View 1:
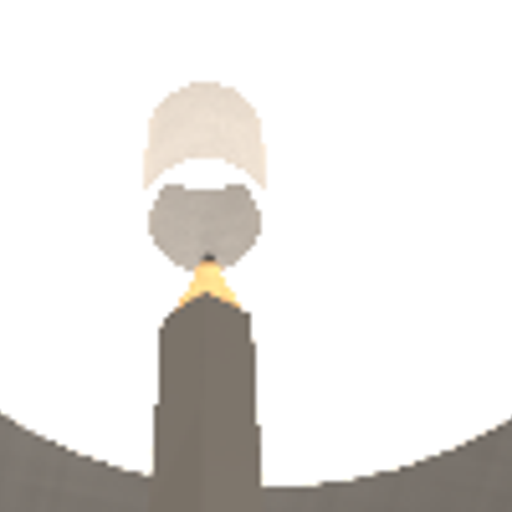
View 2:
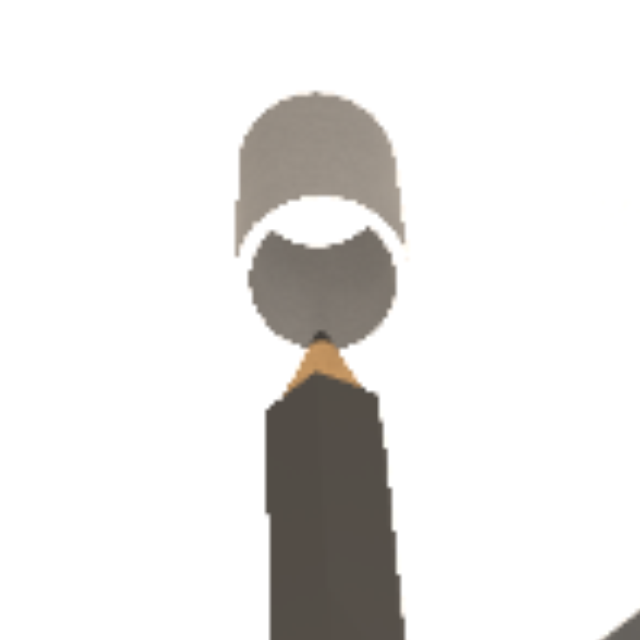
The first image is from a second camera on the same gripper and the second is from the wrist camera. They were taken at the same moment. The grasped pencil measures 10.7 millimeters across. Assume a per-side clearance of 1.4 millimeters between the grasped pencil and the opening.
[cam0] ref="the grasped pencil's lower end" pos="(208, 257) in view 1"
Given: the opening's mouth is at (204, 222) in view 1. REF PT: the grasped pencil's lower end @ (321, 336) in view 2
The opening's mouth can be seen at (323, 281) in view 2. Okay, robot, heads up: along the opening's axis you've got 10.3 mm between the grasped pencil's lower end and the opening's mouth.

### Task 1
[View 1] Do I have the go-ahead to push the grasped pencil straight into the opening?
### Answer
Yes. It's lined up and straight, so slide it straight in.
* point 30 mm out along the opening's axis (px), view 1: (204, 352)
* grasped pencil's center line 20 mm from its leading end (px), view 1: (208, 348)
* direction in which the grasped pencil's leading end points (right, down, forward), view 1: [0.00, -0.29, 0.96]
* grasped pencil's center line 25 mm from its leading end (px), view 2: (328, 469)
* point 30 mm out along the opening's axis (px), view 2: (331, 430)
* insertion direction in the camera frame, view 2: [-0.08, -0.61, 0.79]
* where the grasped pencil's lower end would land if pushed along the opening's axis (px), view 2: (318, 288)
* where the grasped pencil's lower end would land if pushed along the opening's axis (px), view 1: (208, 217)
